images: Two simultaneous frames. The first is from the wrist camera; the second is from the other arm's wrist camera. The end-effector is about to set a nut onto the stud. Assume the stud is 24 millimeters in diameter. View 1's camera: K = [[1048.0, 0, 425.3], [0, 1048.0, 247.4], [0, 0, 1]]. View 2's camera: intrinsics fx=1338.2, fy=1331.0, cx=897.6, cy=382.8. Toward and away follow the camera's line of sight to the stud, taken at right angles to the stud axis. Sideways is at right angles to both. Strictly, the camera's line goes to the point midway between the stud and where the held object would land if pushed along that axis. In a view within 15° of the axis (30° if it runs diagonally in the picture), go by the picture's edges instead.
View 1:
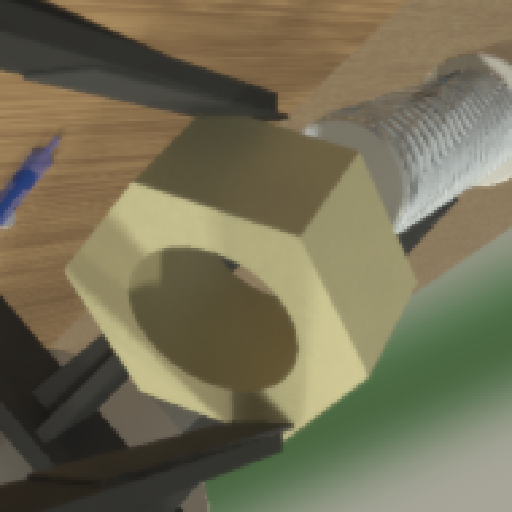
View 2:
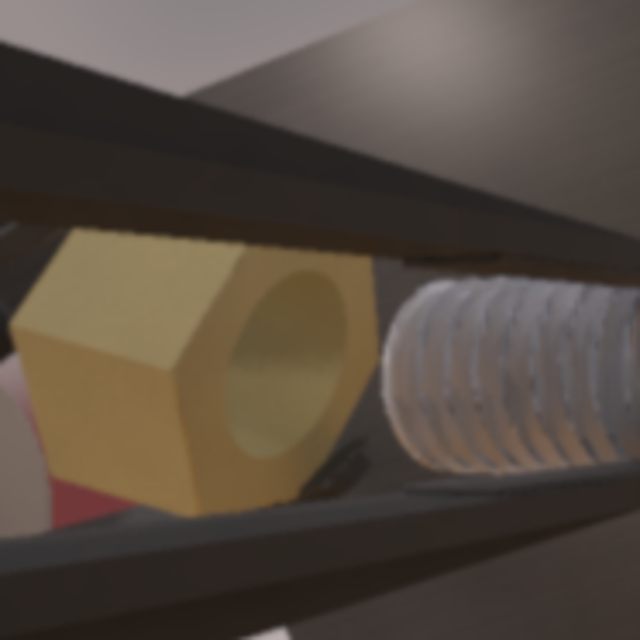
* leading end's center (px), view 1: (276, 234)
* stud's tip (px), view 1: (341, 185)
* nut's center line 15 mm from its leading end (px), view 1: (230, 297)
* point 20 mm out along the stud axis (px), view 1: (283, 214)
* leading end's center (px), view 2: (290, 363)
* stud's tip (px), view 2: (445, 376)
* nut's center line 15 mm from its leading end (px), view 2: (184, 333)
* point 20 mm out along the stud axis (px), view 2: (316, 378)
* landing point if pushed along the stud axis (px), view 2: (436, 361)
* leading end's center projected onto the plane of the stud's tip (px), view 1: (343, 199)

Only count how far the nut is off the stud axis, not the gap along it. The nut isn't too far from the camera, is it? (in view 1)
Yes, it is.

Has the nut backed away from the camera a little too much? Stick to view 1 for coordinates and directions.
Yes

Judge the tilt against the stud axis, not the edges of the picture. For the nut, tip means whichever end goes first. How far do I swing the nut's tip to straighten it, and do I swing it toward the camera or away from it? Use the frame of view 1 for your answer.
8.1°, away from the camera

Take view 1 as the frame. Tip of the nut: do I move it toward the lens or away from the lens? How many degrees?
Away from the lens, 8.1°

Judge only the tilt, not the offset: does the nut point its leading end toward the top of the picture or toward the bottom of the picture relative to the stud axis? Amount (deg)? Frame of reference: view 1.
18.5° up

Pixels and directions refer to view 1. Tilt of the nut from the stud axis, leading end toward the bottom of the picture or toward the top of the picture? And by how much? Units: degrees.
18.5° up
